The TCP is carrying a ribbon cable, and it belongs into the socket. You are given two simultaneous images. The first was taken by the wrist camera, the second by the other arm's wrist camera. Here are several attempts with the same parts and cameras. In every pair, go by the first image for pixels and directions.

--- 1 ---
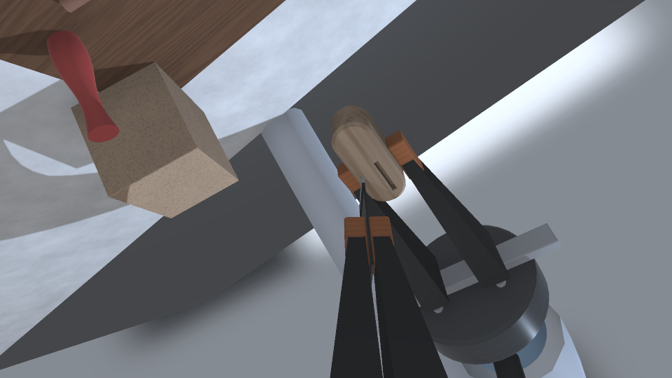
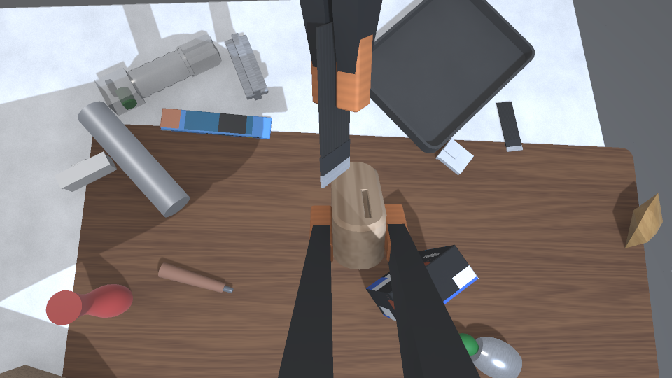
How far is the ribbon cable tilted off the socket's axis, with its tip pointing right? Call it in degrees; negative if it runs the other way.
0
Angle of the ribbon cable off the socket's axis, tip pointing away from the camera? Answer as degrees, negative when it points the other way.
-1
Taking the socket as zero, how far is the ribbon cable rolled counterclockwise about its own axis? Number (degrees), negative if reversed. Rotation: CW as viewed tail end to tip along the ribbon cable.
-36
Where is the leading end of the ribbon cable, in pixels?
x=361, y=192

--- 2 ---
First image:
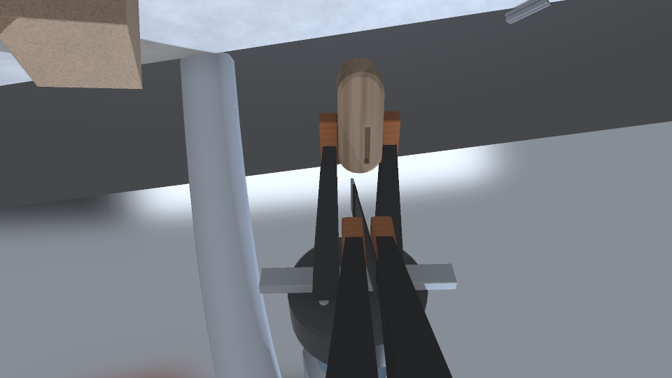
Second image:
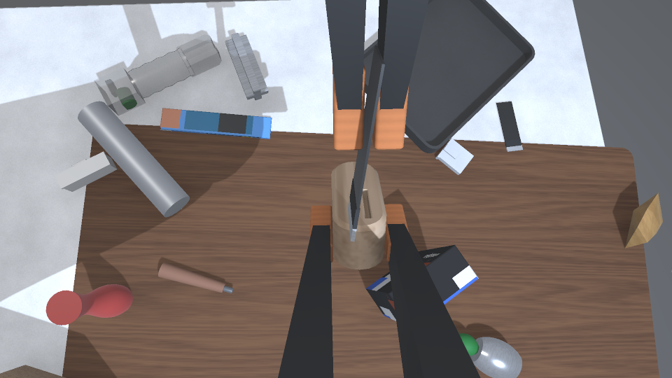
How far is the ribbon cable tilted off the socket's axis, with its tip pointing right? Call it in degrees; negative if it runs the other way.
-7
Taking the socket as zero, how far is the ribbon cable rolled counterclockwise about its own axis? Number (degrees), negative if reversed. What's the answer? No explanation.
0
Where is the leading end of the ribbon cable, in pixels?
x=352, y=194

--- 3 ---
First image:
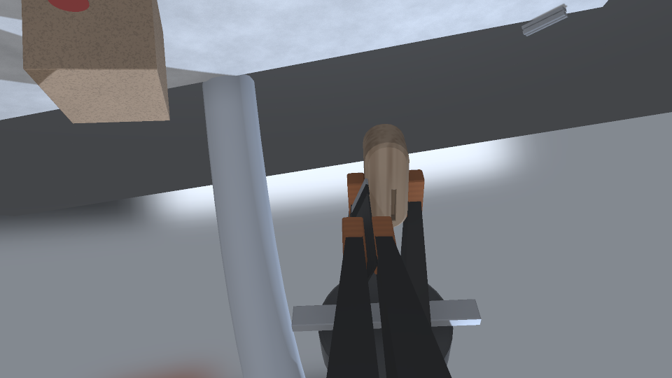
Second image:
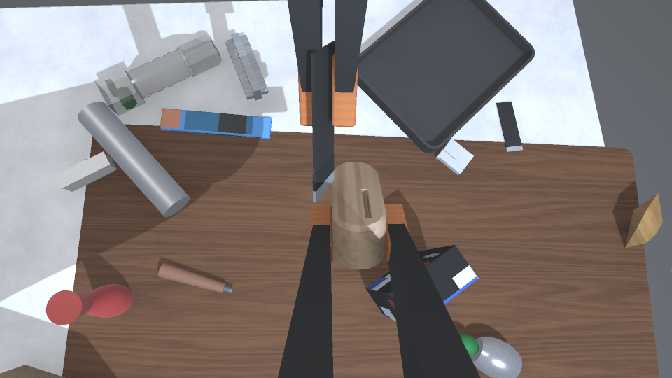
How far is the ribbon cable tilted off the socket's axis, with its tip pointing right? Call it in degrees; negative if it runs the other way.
-1
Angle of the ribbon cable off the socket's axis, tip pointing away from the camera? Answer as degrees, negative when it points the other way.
0
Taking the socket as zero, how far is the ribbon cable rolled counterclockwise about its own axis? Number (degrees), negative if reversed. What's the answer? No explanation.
-24
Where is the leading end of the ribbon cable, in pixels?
x=359, y=193
